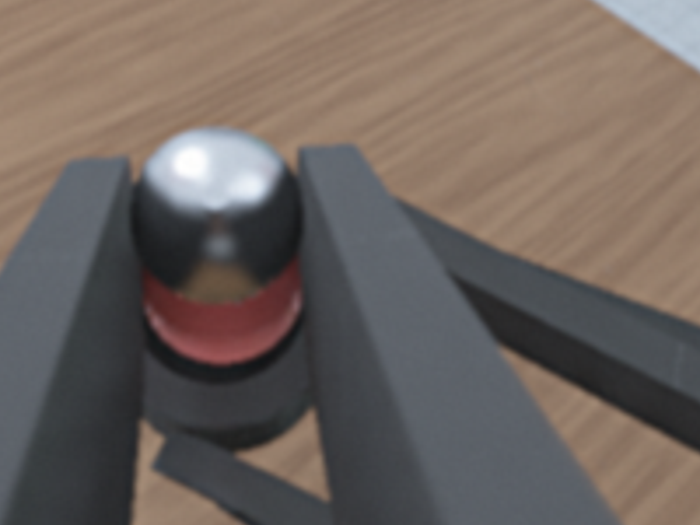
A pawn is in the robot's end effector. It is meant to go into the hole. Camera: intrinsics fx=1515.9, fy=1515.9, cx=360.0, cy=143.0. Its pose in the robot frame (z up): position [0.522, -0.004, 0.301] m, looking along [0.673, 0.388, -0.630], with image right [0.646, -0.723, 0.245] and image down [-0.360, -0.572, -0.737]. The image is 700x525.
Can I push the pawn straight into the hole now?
Yes. It's lined up and straight, so guide it straight in.
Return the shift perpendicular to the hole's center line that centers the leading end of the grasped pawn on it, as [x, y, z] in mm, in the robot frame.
[-0.6, -0.1, -0.4]
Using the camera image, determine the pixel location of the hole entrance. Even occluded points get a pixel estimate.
(218, 294)
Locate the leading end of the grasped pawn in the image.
(222, 283)
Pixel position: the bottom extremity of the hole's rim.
(216, 384)
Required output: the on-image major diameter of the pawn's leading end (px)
149
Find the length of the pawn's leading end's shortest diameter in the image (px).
146
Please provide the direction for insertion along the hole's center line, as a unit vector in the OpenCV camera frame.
[-0.07, 0.27, 0.96]
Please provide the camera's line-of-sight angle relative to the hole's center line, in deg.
10
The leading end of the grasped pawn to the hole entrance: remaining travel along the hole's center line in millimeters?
Unclear when looking along the axis: about 0 to 11 mm. A side view would help.
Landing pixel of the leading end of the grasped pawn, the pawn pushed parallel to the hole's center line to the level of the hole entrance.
(223, 288)
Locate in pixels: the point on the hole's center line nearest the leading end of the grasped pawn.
(218, 289)
